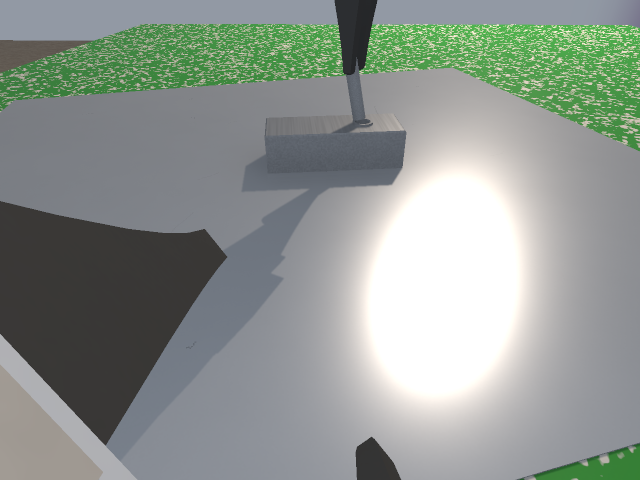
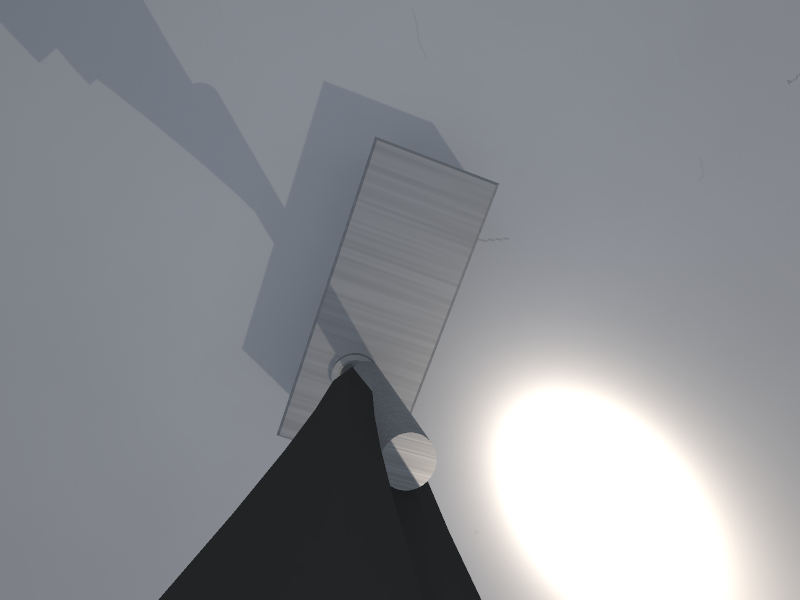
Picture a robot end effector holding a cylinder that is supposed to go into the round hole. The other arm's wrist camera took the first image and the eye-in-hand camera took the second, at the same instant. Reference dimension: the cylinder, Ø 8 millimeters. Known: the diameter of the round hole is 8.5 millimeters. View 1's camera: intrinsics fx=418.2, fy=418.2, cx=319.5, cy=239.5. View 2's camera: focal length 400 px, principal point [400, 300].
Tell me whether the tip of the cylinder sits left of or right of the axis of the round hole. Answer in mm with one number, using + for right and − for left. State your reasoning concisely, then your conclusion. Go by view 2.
Tip at [365, 375], round hole at [355, 377]
Gap along the axis ≈ 1.0 mm
Pushed straight in, it lands at [366, 374]
Its miss has a component of 10.2 px right
Scale that way ≈ 3.7 px/mm
Offset = 10.2 / 3.7 = 2.8 mm
So: 2.8
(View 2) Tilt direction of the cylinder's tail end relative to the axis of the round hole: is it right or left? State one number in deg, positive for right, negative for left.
8
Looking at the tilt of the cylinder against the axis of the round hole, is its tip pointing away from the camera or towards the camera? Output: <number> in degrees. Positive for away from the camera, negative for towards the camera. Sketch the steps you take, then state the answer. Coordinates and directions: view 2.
Tip at [365, 375]
50 mm back along its center line: [403, 450]
If it were straight, that would be at [345, 496]
The difference has a component of 50.5 px towards the camera
At about 6.35 px/mm, that's 50.5 / 6.35 = 8.0 mm
Its tail end leans asin(8.0 / 50) = 9° that way, so its tip points away from the camera
So: 9
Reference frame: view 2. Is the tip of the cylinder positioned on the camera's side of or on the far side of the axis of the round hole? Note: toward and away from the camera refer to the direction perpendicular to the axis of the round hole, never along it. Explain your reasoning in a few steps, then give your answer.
View 2: tip at [365, 375], round hole at [355, 377]
View 1: tip at [359, 118], round hole at [362, 121]
Let g be the gap along the axis, d the offset away from view 2's camera, and s the offset to the right in view 2
s ≈ 2.7 mm
In view 2 it looks -1.2 mm out along the axis: 0.36 g + 0.93 d - 0.03 s = -1.2
In view 1 it looks 1.6 mm out along the axis: 0.95 g + 0.1 d + 0.31 s = 1.6
Solving: g = 1.0 mm, d = -1.6 mm
So: camera's side
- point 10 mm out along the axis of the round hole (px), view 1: [363, 105]
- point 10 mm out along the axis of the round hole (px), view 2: [351, 392]
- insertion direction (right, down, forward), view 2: [-0.02, -0.16, 0.99]
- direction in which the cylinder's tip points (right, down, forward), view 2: [-0.19, -0.03, 0.98]
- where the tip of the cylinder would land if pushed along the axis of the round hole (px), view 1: [359, 120]
